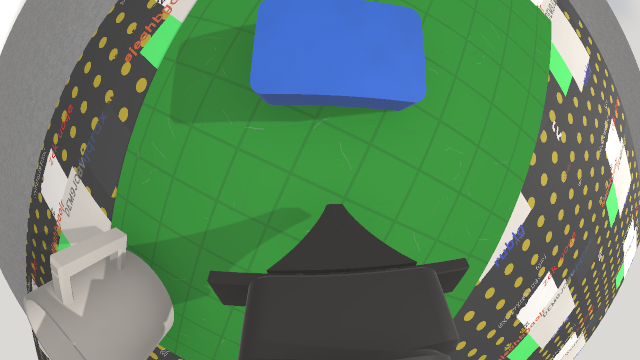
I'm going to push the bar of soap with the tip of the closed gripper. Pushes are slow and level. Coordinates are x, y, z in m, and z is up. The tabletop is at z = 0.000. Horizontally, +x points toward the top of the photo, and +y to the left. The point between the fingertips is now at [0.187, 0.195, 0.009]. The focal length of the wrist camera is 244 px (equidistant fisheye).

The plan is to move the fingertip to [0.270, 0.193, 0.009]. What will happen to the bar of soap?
It slides along with almost no turn.

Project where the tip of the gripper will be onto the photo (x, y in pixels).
[337, 62]

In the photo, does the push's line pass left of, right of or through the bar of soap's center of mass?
Through it
